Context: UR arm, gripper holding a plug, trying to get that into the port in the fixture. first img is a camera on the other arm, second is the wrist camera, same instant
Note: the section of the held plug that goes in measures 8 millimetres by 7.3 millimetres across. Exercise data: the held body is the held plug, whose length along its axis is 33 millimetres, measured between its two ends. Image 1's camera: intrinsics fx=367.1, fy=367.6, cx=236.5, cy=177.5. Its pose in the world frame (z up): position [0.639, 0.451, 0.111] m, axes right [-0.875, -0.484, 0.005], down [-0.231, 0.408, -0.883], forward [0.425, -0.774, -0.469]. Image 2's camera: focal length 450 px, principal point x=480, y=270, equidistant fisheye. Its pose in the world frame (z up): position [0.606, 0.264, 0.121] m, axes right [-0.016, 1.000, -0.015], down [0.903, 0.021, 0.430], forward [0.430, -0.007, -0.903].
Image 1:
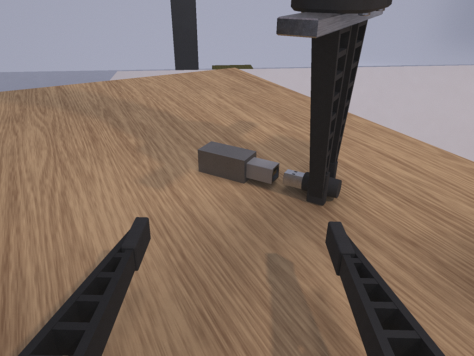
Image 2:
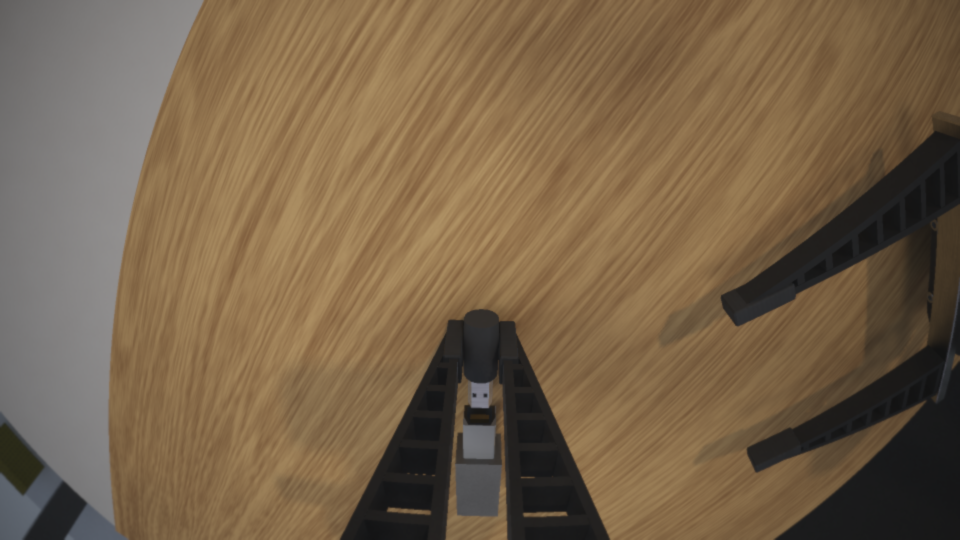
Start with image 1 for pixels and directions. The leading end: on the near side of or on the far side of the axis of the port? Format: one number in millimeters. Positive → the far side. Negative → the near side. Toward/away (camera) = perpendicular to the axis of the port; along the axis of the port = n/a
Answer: 0

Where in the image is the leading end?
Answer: x=285, y=176

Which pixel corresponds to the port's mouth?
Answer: x=275, y=173

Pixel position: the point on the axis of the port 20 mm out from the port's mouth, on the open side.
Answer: x=306, y=181

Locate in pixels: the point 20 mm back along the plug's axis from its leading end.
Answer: x=317, y=183

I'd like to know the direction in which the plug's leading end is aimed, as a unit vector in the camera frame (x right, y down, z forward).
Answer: [-0.88, -0.23, 0.43]

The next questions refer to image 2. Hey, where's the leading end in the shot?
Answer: x=480, y=400

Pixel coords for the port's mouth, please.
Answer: x=479, y=415

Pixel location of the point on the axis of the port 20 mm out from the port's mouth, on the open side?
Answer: x=480, y=369

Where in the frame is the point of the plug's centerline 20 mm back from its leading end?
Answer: x=480, y=353

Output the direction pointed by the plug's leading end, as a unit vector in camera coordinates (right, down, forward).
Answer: [-0.01, 0.90, 0.43]

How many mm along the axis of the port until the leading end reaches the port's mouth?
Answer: 7 mm

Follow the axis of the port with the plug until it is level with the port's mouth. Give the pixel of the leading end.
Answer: x=479, y=414

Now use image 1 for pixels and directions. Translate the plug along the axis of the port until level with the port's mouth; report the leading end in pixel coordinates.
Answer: x=275, y=173

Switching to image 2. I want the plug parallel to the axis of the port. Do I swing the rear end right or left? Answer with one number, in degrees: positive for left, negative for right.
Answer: 0
